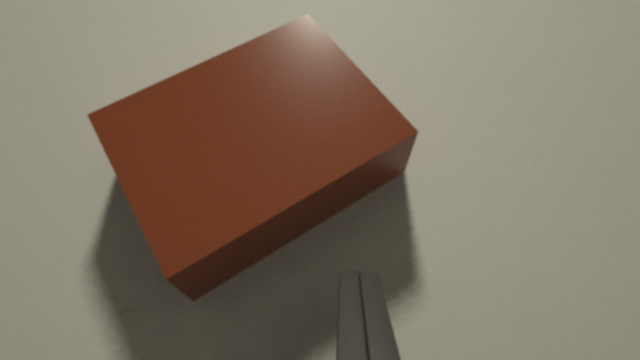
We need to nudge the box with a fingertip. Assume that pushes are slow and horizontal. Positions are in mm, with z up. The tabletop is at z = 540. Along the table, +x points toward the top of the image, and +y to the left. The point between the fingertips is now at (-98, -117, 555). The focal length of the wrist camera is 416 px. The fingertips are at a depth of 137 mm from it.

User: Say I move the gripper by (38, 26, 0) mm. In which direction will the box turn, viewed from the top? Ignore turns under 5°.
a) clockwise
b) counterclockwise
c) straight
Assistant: c

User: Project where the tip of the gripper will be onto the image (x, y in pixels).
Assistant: (283, 183)

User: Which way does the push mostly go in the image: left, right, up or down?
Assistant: up

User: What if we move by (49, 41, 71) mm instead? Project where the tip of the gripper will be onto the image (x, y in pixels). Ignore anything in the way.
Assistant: (197, 1)
